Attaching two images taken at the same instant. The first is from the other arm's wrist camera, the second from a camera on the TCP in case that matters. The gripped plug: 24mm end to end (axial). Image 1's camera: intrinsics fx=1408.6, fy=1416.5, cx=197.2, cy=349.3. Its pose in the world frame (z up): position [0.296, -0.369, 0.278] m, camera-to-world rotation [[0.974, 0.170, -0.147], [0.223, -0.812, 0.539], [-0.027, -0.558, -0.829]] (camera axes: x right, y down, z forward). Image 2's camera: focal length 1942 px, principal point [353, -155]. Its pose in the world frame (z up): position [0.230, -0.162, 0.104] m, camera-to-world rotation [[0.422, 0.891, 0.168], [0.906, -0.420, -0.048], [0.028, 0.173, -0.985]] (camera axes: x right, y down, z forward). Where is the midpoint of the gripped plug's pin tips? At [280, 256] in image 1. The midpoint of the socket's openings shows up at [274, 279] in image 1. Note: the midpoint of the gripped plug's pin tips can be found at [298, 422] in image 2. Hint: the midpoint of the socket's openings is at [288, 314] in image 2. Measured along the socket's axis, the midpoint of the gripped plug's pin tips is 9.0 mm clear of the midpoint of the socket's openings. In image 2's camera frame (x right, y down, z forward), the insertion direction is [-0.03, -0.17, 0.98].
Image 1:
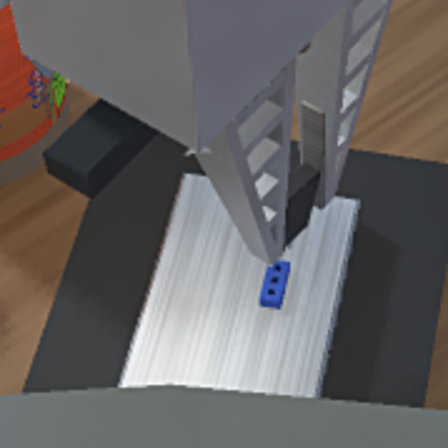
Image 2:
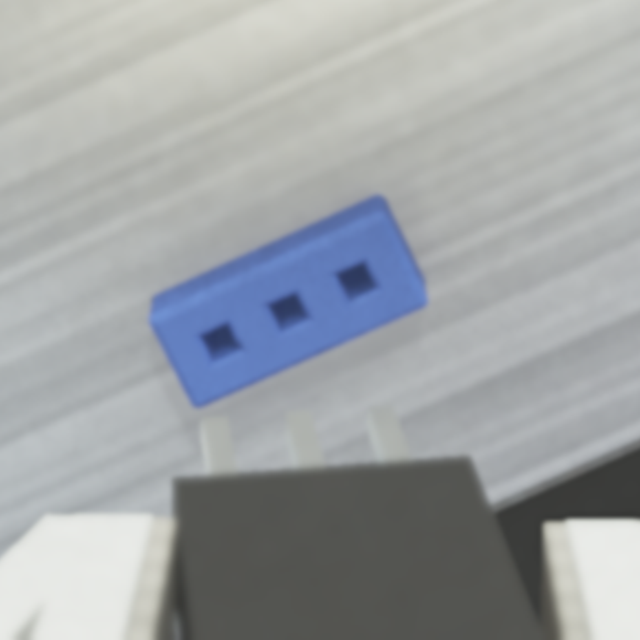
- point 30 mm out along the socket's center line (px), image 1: [277, 194]
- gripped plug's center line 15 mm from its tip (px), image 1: [290, 210]
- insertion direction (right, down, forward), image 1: [0.03, 0.56, 0.83]
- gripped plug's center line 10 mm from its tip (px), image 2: [333, 563]
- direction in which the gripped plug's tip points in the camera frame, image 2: [-0.16, -0.24, 0.96]
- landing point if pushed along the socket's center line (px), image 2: [297, 332]
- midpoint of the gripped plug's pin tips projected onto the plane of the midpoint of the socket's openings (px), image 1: [279, 280]
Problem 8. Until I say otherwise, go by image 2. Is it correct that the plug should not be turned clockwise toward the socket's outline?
Yes
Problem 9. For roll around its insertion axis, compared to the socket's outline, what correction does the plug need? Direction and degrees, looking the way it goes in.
Counterclockwise 25°
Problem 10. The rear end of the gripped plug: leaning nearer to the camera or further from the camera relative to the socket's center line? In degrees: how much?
4° further
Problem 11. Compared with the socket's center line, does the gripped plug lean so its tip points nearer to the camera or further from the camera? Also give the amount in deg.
4° nearer
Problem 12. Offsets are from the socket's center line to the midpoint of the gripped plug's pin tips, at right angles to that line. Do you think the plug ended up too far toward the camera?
No
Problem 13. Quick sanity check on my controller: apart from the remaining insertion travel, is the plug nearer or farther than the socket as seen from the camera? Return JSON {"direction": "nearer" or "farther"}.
{"direction": "farther"}
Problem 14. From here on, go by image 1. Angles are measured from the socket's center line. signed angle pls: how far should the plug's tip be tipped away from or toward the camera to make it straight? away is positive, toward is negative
+4°
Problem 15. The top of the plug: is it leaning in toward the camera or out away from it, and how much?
Out away from the camera, 4 degrees
